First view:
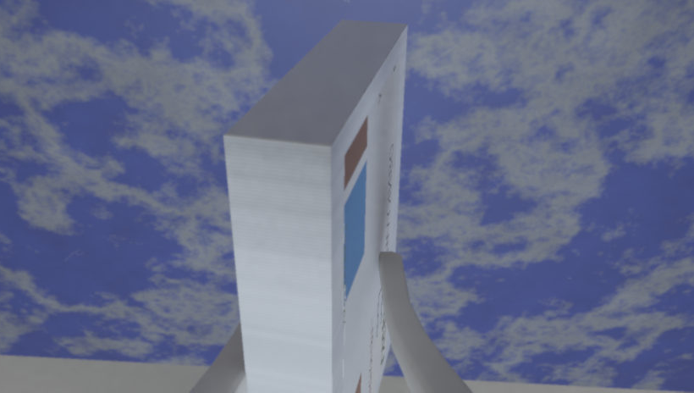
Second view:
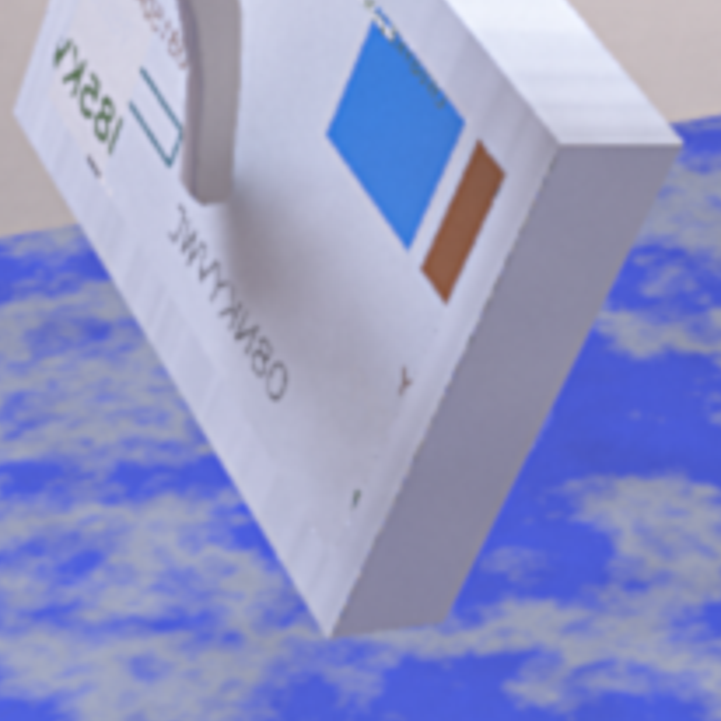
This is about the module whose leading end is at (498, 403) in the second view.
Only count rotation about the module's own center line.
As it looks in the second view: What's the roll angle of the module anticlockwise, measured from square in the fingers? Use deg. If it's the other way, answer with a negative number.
-15.1

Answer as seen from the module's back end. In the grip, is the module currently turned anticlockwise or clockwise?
anticlockwise
